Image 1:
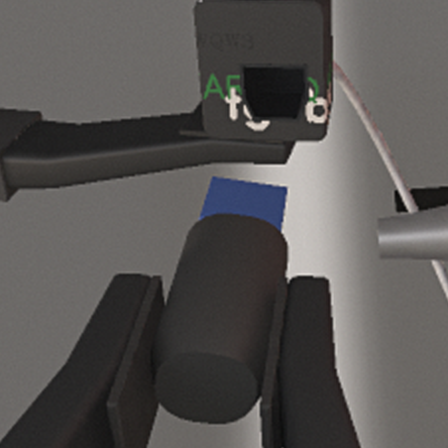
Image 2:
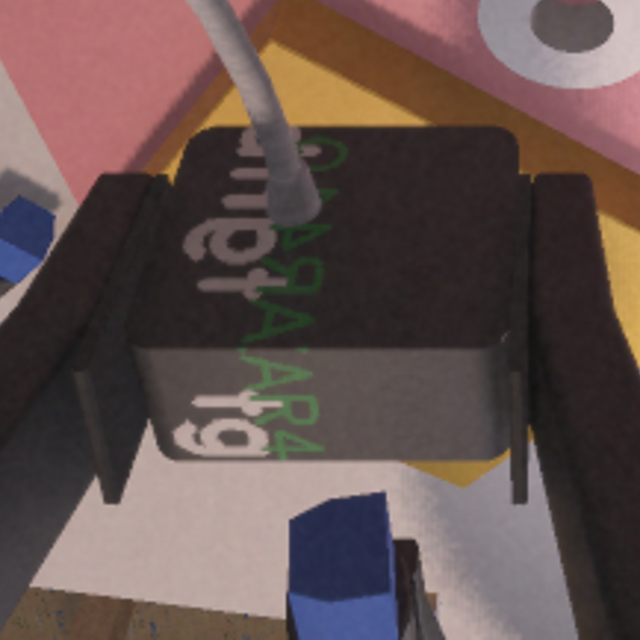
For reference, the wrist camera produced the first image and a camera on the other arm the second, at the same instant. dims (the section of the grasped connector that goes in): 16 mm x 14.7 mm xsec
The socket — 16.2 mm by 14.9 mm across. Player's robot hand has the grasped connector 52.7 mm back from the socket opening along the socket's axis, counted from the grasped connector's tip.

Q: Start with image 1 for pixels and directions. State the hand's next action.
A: Swing the grasped connector's back end 2 degrees left, pivoting on its tip. Turn it 9 degrees counterclockwise, as seen from its back end. Shift the grasped connector 1.8 mm left and 1.5 mm towards the camera. Then slide it straight in.
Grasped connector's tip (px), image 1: [246, 209]
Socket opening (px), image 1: [274, 93]
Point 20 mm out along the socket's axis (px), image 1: [263, 128]
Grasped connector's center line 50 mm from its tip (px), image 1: [207, 381]
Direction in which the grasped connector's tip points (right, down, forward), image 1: [0.00, -0.47, 0.88]
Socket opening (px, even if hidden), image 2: [312, 321]
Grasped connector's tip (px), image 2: [338, 547]
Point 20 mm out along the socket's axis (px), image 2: [328, 419]
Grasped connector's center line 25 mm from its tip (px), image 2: [353, 628]
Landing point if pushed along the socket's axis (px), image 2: [298, 313]
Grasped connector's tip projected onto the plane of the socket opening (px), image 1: [279, 99]
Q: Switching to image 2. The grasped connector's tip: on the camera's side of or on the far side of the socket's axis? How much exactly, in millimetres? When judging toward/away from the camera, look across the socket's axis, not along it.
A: Far side, 1.7 mm
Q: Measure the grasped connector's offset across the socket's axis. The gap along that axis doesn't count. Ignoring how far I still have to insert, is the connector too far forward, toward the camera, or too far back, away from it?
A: It's too far back.
